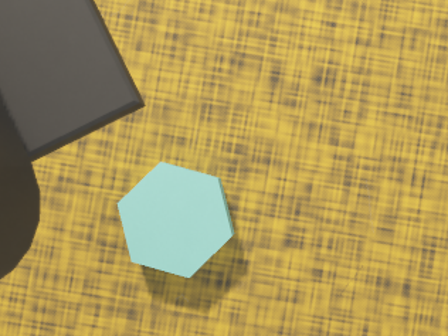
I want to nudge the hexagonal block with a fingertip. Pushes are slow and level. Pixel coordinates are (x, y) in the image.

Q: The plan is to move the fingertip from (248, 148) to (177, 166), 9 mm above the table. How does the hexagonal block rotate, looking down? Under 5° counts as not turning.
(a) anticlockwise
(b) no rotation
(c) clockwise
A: a
